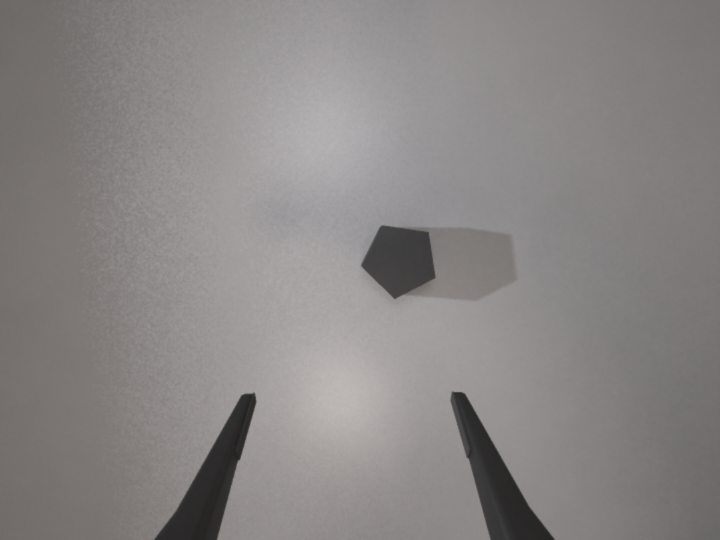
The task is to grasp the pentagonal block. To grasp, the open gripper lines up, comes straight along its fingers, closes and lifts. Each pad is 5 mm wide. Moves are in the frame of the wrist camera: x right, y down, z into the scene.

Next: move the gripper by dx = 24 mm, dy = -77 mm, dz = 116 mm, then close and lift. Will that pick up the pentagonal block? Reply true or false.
true

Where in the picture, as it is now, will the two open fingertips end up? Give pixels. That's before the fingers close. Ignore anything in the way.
(335, 234) and (445, 234)

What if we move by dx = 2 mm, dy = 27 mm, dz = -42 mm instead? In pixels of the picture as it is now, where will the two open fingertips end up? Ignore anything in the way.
(223, 538) and (491, 535)

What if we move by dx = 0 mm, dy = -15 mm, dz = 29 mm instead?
(272, 345) and (436, 344)

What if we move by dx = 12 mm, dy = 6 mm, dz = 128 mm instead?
(319, 345) and (425, 345)
